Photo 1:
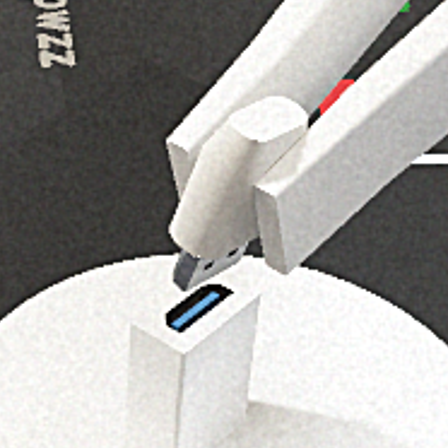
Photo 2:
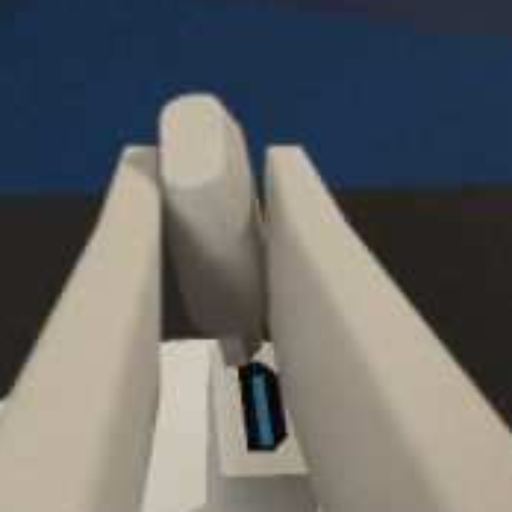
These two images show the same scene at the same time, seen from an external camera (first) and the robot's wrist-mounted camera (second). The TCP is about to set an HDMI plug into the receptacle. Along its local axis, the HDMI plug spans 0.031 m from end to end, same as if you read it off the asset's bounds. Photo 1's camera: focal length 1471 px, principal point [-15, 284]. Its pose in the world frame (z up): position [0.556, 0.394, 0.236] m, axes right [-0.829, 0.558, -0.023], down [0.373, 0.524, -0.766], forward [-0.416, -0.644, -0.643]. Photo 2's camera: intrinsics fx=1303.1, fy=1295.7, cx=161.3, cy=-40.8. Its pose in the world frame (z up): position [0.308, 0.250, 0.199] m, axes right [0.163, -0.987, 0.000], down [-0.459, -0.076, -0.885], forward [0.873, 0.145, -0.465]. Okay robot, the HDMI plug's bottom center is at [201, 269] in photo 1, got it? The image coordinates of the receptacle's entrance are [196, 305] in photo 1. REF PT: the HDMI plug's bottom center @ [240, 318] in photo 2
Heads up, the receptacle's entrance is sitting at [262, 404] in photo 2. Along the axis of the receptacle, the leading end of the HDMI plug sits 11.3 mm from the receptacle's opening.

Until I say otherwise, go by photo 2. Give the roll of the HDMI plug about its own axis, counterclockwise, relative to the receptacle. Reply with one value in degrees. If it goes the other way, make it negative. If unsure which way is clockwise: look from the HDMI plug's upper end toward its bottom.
-2
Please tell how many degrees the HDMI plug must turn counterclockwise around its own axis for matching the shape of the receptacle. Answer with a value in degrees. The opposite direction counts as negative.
2
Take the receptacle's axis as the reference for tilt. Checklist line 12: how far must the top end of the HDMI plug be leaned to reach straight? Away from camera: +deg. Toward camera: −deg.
9°
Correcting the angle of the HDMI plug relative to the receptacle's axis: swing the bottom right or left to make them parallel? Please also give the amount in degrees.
left, 11°
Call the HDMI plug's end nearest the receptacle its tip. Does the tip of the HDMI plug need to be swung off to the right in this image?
No.
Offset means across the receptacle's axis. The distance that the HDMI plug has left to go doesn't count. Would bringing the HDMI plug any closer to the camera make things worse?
No
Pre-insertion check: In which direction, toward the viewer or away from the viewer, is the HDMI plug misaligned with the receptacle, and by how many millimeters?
Away from the viewer, 2.8 mm
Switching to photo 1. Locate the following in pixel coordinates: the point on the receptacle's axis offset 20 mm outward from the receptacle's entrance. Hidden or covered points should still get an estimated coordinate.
[204, 210]
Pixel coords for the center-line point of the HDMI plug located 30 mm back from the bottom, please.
[266, 123]
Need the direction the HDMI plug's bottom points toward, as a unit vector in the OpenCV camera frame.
[-0.22, 0.71, 0.67]
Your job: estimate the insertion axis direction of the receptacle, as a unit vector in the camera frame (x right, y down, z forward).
[0.02, 0.77, 0.64]
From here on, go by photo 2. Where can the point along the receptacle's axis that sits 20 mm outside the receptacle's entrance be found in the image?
[268, 281]
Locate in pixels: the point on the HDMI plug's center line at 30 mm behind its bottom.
[194, 145]
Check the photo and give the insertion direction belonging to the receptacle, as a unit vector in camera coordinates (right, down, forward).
[0.00, 0.89, 0.47]
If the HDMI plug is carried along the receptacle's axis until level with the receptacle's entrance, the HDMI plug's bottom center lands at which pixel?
[238, 385]
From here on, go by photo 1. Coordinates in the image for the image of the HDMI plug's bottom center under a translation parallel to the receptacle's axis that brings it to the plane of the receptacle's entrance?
[196, 322]
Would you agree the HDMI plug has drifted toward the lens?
Yes
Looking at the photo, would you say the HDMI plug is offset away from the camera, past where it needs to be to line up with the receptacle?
No
